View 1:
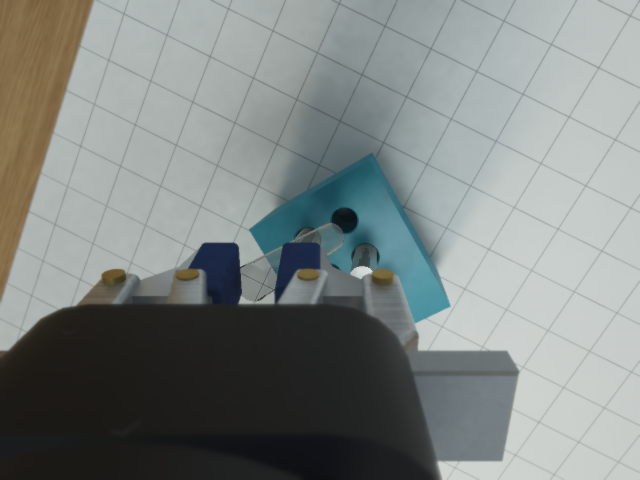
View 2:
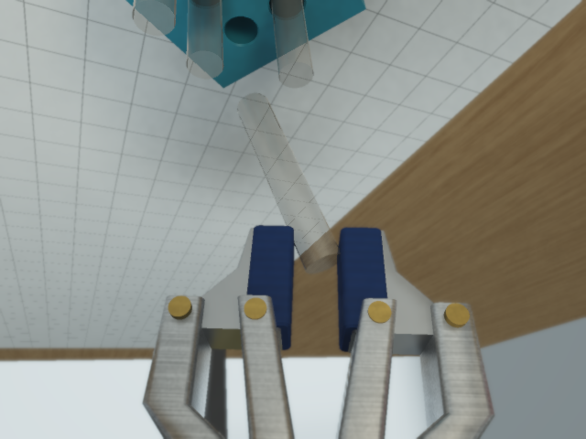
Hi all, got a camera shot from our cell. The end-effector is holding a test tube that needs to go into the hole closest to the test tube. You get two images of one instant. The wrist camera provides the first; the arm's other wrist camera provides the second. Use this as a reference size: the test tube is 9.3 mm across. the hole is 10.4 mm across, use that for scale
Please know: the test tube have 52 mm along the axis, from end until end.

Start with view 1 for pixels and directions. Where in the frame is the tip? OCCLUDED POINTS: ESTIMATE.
(332, 236)

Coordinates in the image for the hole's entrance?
(344, 220)

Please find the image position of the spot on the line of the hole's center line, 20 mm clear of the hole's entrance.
(340, 231)

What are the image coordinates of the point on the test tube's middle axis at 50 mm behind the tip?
(256, 280)

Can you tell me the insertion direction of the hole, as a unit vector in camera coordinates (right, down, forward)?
[0.12, -0.23, 0.96]

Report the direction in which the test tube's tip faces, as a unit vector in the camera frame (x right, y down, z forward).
[0.39, -0.22, 0.89]

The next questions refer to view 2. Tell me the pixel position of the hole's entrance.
(241, 31)

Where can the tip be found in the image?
(251, 104)

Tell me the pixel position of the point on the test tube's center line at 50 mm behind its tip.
(320, 255)

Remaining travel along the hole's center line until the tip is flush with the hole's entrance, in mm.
29.3 mm

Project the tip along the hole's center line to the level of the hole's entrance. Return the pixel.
(247, 32)

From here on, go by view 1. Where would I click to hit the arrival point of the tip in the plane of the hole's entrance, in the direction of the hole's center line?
(339, 219)

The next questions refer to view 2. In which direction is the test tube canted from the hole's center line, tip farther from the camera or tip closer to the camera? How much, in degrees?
farther, 1°

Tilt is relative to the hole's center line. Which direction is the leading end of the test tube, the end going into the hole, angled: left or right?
left

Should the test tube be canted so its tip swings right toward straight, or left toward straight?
Right

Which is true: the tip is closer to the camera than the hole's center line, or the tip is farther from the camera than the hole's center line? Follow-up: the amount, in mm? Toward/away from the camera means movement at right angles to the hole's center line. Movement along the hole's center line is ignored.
farther, 0.3 mm

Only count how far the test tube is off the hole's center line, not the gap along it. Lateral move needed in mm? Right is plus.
-1.8 mm

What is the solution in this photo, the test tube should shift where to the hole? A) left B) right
A
